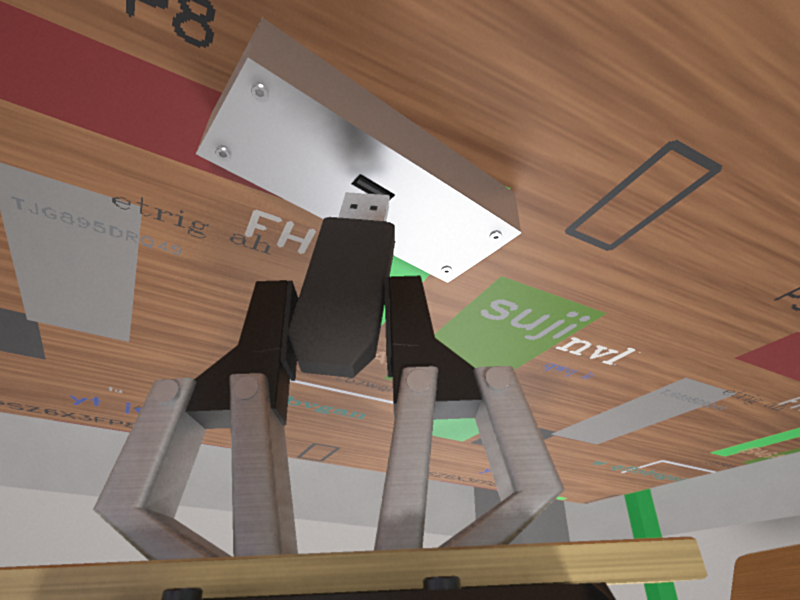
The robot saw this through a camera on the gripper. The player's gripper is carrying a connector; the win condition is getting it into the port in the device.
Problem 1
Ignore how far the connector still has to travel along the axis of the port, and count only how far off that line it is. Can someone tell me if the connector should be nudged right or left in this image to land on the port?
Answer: It should be nudged right.
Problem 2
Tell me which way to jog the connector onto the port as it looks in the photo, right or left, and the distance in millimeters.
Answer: Right, 1.4 millimeters
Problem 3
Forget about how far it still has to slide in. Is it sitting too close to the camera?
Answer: Yes
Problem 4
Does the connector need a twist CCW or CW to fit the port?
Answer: It needs a 38° twist CW.
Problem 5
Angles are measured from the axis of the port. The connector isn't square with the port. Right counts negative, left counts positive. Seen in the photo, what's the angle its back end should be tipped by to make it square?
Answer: -6°
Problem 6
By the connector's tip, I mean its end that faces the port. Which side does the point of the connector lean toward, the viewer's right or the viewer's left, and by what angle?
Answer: The viewer's right, 6°
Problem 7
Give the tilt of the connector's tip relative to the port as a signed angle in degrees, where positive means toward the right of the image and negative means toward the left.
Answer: +6°
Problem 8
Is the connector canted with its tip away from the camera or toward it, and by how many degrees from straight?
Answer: Tip away from the camera, 3°
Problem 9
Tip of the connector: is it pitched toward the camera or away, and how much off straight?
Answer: Away, 3°
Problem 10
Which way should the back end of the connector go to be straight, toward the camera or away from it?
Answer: Away from the camera, by 3°.
